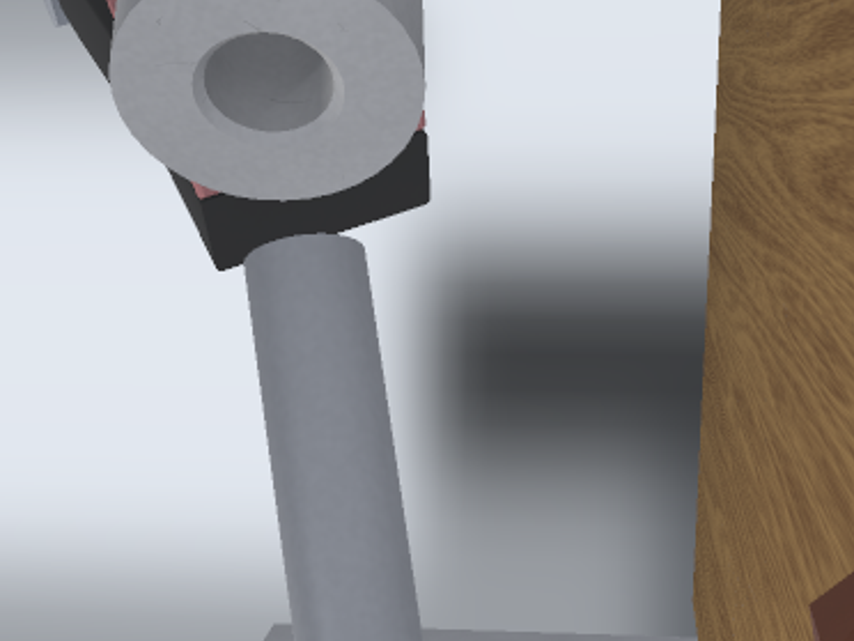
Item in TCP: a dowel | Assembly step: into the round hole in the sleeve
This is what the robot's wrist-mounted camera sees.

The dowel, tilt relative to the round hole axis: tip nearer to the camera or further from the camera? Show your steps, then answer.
If it were straight, the dowel would be seen about 50° from end-on
It's seen about 69° from end-on
Its rear end leans 69 - 50 = 19° further from the camera, so its tip points nearer to the camera
Answer: Nearer
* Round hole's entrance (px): [268, 92]
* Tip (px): [304, 258]
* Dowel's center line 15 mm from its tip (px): [331, 444]
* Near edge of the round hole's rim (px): [269, 40]
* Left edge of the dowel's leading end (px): [243, 264]
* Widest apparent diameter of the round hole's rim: 131 px
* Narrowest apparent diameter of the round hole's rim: 98 px
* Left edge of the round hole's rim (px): [203, 87]
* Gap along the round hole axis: 17.4 mm
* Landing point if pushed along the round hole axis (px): [308, 94]
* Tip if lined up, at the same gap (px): [262, 255]
